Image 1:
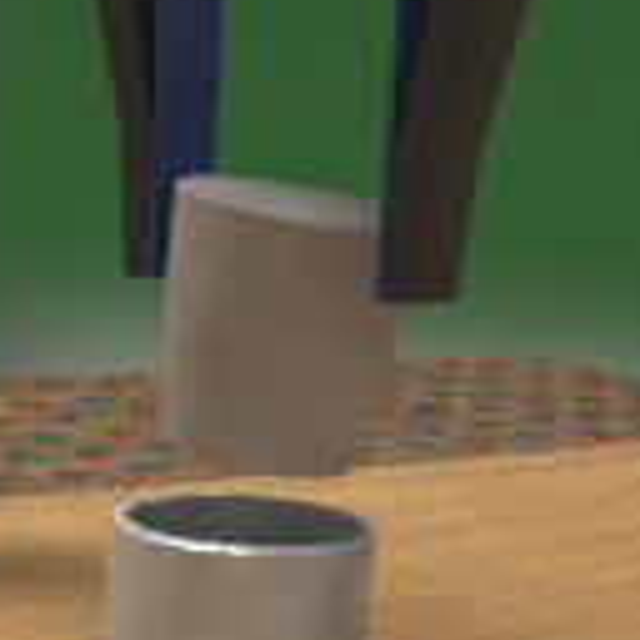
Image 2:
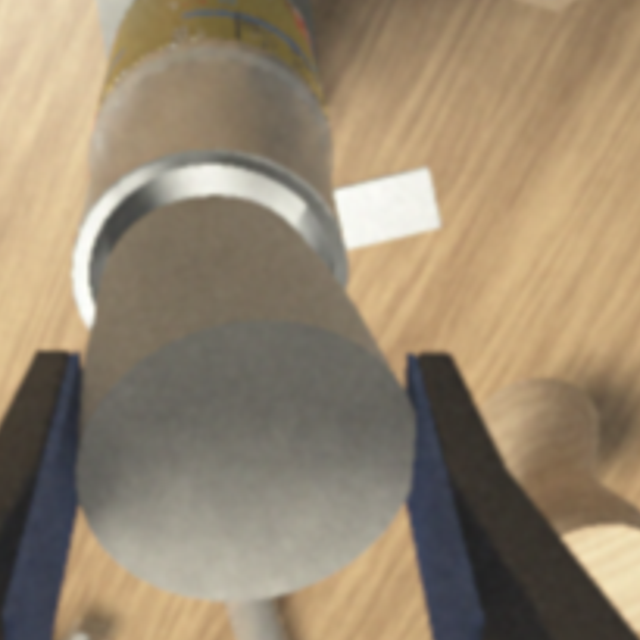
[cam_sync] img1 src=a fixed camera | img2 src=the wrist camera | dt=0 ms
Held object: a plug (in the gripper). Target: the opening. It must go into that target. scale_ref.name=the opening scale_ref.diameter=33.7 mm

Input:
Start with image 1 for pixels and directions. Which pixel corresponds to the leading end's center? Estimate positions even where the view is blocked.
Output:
(259, 450)

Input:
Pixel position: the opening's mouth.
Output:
(243, 520)

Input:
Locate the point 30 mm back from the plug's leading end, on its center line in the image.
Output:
(294, 242)

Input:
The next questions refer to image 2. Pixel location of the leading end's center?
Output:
(209, 293)

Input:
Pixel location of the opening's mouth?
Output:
(210, 278)

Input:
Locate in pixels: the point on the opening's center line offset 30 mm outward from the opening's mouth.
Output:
(209, 407)

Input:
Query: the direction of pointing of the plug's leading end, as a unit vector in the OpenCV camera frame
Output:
[-0.13, -0.41, 0.90]

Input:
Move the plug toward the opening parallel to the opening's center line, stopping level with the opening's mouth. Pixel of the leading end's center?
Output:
(209, 256)

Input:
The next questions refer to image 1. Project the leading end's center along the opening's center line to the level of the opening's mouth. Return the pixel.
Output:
(254, 516)

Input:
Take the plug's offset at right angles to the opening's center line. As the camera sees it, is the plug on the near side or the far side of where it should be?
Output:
the far side

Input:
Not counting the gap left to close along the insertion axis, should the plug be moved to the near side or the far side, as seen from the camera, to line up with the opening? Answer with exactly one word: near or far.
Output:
near

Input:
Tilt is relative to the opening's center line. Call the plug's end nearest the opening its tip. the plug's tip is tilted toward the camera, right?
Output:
no

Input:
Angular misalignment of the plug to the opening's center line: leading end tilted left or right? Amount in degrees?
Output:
Left, 6 degrees

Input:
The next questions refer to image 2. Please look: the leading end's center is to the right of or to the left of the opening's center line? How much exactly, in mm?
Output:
Left, 0.1 mm

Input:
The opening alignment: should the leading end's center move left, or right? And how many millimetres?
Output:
Right, 0.1 mm
